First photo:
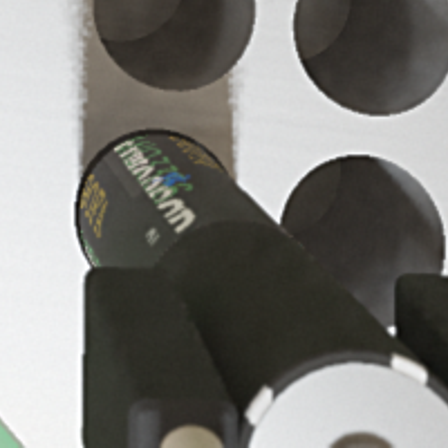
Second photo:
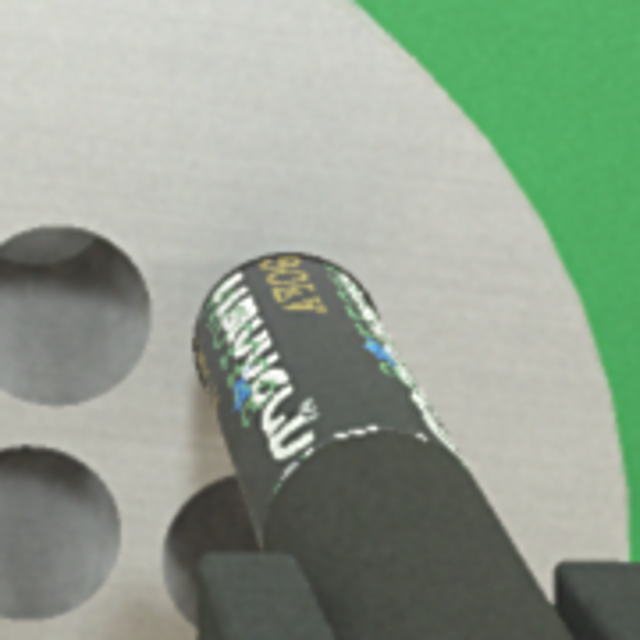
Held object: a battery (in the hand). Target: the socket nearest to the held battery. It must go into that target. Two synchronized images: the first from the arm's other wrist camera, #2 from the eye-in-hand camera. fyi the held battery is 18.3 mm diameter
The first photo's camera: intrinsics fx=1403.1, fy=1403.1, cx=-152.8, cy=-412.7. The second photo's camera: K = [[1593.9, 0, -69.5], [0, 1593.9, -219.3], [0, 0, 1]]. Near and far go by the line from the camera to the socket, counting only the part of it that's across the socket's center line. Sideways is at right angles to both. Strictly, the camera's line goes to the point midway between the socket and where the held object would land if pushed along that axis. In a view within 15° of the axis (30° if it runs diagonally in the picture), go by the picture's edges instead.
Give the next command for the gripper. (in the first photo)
It's lined up and straight, so slide it straight in.
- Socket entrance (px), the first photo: (157, 216)
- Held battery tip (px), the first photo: (158, 217)
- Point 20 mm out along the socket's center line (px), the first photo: (200, 273)
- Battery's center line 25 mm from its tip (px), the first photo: (214, 292)
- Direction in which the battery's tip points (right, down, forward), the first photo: [0.00, 0.15, 0.99]
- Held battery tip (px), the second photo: (286, 342)
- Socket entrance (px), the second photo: (287, 343)
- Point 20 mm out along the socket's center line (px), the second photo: (335, 447)
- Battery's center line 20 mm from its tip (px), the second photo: (334, 446)
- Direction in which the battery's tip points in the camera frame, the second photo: [0.01, -0.11, 0.99]
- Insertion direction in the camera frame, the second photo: [0.01, -0.11, 0.99]
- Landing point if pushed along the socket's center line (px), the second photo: (286, 342)
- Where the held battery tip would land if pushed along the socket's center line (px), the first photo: (158, 217)
